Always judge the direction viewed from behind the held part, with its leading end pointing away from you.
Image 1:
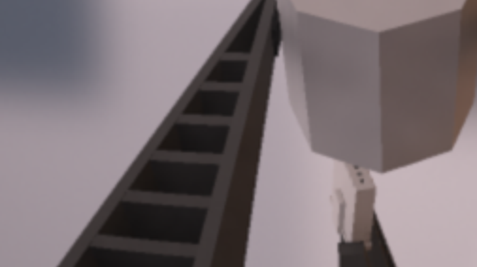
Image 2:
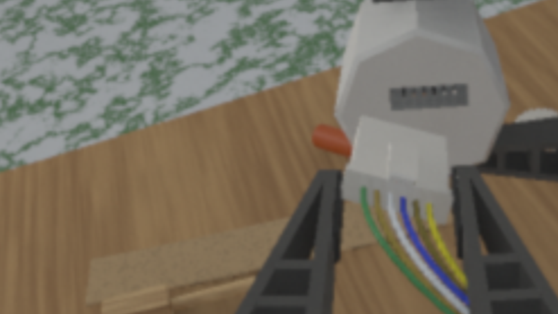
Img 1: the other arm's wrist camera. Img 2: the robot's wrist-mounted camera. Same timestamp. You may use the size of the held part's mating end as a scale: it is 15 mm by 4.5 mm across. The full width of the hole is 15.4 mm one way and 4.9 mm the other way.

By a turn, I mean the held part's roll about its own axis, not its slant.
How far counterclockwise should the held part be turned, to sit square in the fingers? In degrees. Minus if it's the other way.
16.9
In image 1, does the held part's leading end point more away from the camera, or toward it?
toward
